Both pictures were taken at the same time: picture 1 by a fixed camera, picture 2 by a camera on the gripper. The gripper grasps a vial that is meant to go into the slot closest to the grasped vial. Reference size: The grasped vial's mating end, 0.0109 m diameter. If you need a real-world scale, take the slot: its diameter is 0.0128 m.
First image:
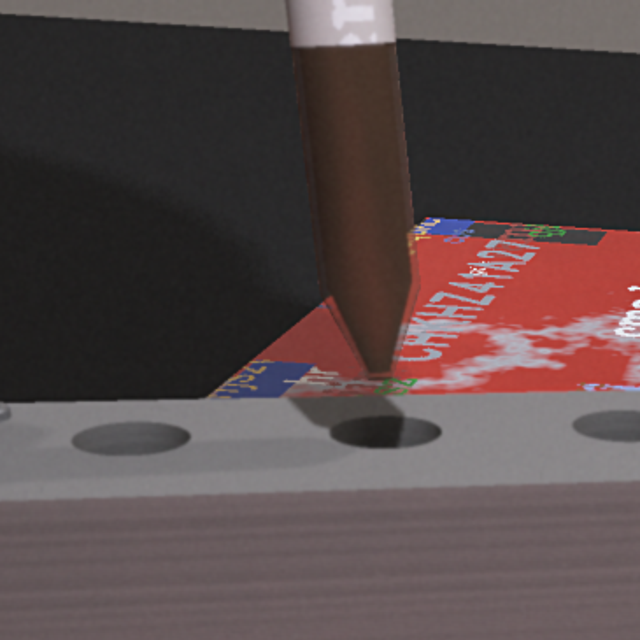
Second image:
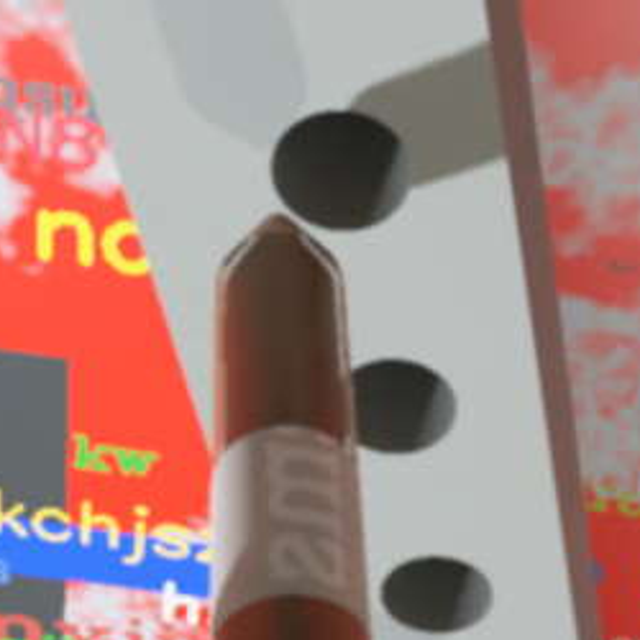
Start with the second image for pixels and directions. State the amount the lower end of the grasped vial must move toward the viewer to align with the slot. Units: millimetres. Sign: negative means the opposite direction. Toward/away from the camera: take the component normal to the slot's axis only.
1

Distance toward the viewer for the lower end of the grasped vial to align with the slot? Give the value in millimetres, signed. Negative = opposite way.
1

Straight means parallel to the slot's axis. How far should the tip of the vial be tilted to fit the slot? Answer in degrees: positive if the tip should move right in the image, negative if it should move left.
+6°

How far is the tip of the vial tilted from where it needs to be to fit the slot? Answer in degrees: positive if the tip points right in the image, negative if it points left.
-6°

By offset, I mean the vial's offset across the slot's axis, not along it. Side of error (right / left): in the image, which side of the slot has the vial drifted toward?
Left

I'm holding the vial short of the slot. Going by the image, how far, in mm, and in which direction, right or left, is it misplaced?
5 mm, left

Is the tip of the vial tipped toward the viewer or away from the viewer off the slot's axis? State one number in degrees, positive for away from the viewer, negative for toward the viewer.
6

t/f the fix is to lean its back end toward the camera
false
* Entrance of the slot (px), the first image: (385,432)
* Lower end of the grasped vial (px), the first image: (380,378)
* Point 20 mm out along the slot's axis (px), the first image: (379,260)
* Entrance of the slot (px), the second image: (341,172)
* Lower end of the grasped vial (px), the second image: (277,226)
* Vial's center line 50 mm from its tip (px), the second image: (290,613)
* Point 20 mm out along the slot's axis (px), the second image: (324,315)
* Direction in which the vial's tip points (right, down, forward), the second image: [-0.03, -0.72, 0.69]
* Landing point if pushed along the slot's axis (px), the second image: (285,173)
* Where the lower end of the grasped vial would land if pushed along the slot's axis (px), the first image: (382,445)
